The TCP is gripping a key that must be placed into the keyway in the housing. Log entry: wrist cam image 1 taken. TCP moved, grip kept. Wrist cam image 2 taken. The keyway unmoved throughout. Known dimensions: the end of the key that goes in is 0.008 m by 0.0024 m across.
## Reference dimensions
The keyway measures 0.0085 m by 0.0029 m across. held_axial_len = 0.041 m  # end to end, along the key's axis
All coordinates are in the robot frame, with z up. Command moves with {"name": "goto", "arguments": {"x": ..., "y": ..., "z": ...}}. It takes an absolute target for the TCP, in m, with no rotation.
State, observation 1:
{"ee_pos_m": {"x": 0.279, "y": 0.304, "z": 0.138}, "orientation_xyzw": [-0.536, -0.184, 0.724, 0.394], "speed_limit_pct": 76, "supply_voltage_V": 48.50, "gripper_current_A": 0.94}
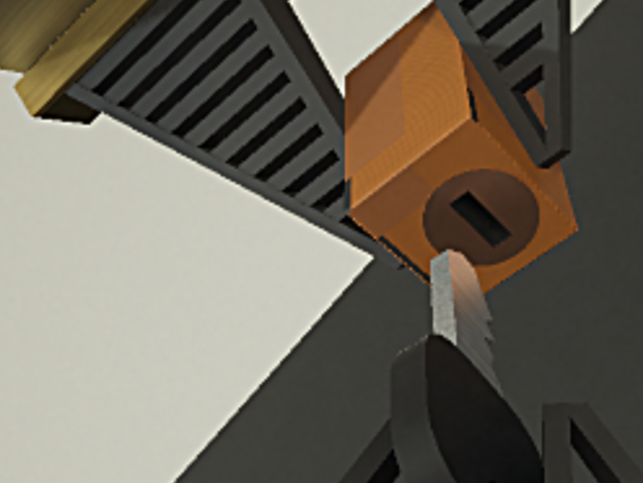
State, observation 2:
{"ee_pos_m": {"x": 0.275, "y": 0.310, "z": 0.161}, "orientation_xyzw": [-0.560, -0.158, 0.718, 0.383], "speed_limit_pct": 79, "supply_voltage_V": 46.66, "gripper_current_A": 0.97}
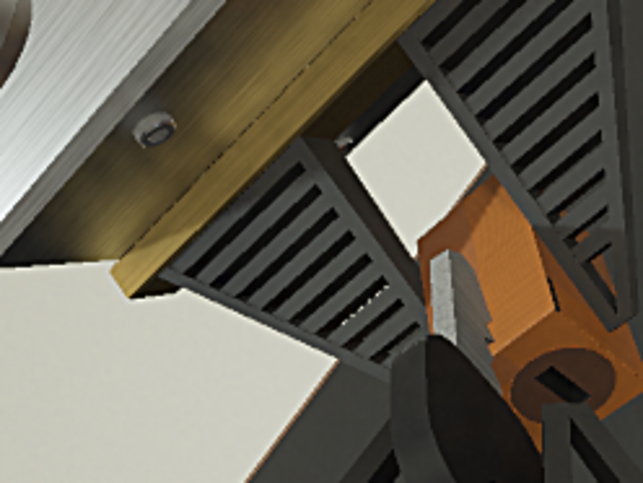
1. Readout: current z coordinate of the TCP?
0.161 m
